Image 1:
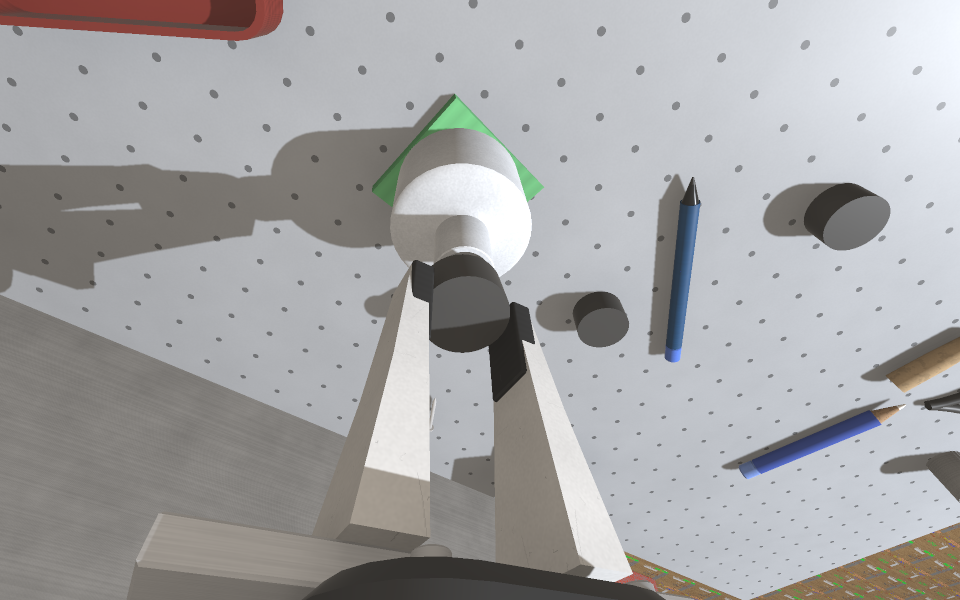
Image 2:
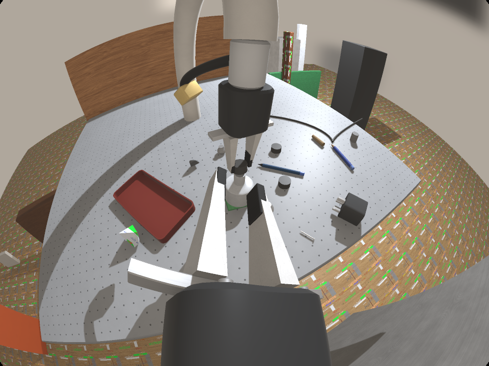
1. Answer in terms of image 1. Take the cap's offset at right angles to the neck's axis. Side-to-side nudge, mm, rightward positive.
1 mm
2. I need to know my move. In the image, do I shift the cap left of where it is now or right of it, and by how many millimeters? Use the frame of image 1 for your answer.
Right of it, 1 mm
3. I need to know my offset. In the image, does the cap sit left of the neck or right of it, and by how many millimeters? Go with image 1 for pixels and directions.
Left of it, 1 mm
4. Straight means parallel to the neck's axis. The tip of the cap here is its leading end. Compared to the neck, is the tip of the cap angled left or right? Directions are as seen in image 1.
Left.
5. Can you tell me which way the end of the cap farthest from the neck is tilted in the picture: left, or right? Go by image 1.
Right
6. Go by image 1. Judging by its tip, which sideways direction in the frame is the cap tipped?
Left
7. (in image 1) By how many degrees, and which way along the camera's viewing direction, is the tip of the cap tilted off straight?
9° away from the camera
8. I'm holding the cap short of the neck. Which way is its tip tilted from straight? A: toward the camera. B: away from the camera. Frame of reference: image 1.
B
